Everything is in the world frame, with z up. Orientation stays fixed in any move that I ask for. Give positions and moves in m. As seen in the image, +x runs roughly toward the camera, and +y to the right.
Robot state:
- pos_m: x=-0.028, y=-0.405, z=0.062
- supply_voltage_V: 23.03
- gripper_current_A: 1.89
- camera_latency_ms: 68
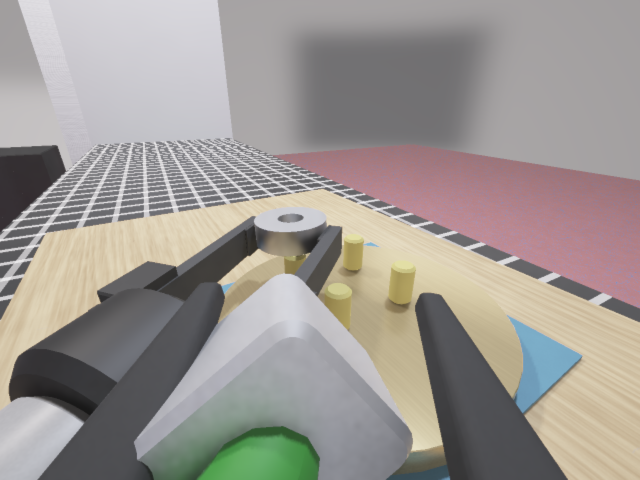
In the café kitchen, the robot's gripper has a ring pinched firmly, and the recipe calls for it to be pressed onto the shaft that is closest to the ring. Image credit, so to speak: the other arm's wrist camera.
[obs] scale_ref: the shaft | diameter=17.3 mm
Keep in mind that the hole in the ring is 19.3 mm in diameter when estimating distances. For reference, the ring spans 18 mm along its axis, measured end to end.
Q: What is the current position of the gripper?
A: x=-0.028, y=-0.405, z=0.062

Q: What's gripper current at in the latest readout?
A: 1.89 A
